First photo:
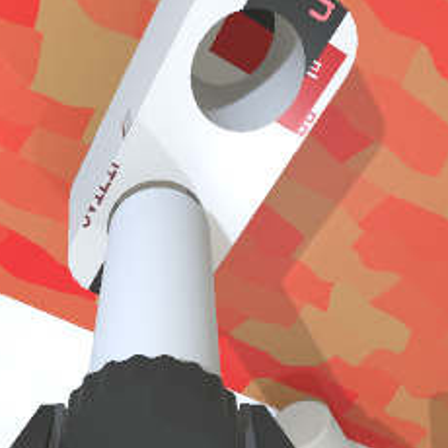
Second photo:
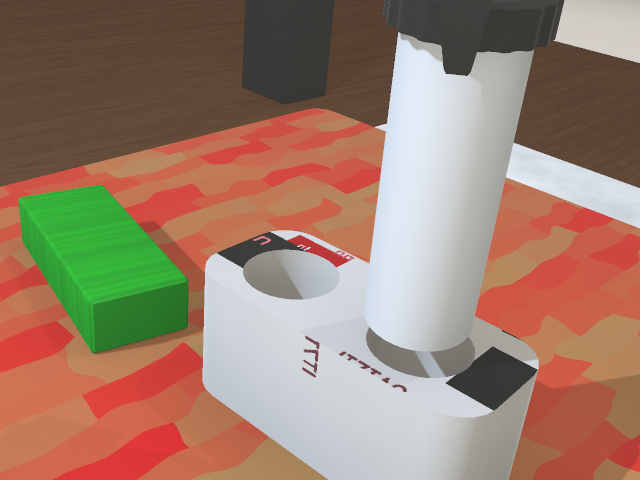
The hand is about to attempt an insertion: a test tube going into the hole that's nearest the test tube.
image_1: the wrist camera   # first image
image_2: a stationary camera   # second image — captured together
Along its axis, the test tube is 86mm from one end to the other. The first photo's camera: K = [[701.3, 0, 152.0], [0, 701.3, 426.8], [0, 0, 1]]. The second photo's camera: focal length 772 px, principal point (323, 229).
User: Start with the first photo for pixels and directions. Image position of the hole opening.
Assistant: (157, 228)
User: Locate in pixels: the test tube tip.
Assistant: (159, 234)
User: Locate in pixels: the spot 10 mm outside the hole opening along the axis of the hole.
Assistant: (159, 245)
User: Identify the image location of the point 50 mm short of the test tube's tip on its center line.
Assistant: (155, 340)
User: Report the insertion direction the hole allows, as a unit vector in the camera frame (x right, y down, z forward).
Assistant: [-0.07, -0.68, 0.73]
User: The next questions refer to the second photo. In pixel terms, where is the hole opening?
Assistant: (420, 343)
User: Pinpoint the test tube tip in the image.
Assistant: (417, 318)
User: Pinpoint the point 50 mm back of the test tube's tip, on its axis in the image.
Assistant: (447, 145)
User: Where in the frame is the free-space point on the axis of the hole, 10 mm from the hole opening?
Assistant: (426, 311)
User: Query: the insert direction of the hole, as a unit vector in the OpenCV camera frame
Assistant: [-0.09, 0.89, 0.45]
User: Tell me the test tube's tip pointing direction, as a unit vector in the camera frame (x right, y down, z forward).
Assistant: [-0.07, 0.84, 0.54]
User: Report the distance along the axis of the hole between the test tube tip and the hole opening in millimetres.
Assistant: 7.5 mm
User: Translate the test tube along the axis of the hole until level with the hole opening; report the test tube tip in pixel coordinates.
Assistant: (413, 341)
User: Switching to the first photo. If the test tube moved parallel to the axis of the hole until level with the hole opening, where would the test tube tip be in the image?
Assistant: (157, 221)
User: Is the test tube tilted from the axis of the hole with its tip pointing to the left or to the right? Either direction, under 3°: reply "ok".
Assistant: right
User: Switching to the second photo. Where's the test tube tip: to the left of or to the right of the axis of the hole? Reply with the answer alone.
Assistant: left
